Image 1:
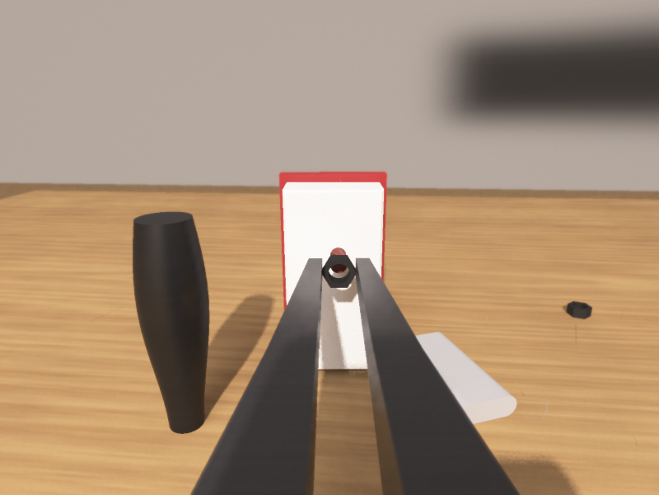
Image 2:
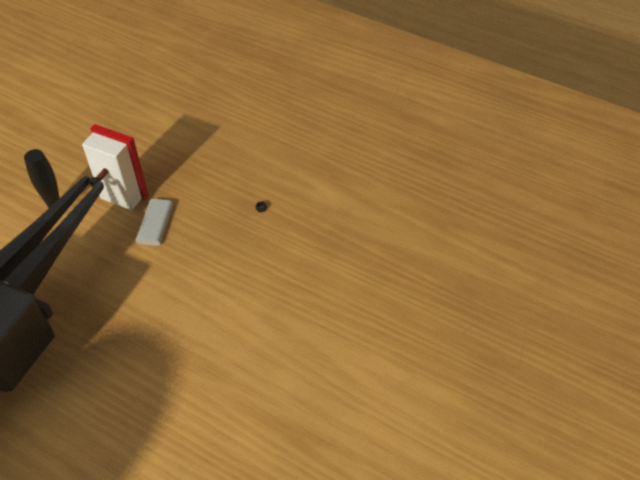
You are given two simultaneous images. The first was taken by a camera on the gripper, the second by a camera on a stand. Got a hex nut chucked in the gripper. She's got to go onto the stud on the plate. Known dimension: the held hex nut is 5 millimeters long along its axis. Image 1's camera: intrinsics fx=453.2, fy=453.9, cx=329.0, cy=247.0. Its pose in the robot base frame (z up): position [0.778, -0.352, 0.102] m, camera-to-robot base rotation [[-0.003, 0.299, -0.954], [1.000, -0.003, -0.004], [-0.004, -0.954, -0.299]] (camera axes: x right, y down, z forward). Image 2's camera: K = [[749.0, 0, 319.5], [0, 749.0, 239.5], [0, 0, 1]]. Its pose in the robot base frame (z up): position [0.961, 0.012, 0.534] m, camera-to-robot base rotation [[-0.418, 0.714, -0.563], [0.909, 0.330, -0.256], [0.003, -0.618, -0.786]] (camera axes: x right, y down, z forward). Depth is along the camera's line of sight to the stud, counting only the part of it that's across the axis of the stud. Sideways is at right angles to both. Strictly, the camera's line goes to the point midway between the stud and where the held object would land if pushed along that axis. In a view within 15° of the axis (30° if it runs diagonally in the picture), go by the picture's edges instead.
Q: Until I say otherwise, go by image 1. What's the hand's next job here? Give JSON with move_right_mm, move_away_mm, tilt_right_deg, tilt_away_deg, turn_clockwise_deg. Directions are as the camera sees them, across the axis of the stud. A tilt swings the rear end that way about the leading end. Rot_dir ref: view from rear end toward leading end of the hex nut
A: {"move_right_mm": 0.0, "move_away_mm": 0.0, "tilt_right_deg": 0, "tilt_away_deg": 0, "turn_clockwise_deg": 0}
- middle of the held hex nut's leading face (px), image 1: [338, 268]
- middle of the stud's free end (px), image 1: [338, 265]
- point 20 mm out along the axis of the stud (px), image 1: [339, 288]
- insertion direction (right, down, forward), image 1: [0.00, -0.30, 0.95]
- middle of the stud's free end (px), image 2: [98, 178]
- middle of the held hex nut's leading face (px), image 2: [96, 180]
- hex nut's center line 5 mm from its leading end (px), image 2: [93, 184]
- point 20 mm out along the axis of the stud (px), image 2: [85, 194]
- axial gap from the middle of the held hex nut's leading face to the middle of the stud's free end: 3 mm
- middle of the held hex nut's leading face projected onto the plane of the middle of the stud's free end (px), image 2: [98, 178]
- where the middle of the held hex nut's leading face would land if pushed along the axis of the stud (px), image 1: [338, 265]
